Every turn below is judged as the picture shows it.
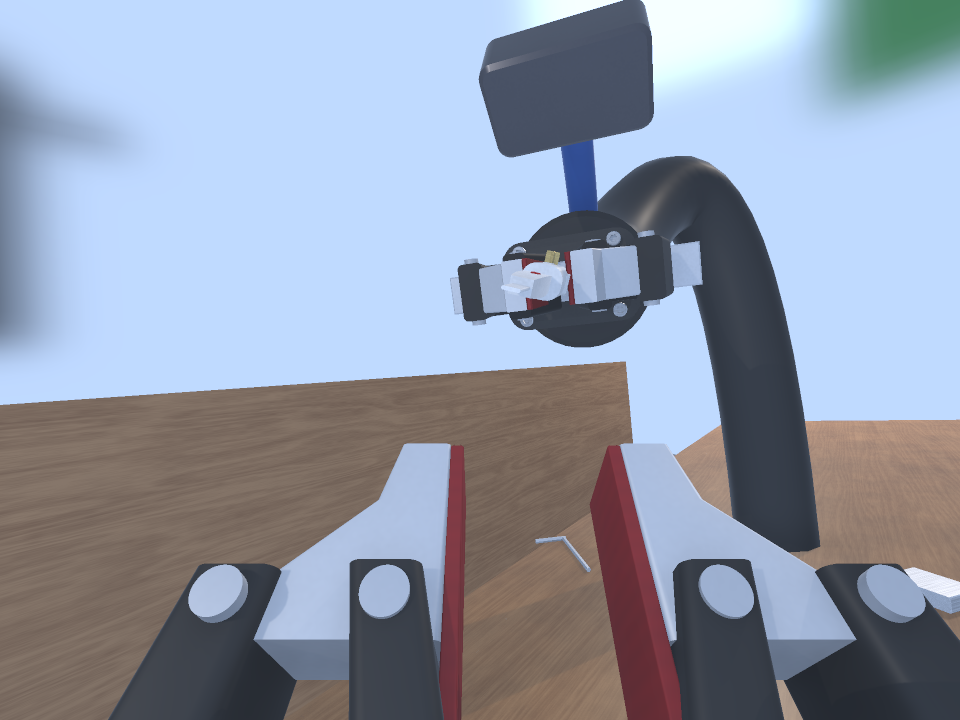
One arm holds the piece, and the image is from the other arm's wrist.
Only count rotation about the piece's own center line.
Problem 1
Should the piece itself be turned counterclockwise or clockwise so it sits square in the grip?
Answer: Counterclockwise
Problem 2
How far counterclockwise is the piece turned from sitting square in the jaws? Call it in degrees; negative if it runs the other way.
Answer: -19.8
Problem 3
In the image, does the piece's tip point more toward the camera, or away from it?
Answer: Toward
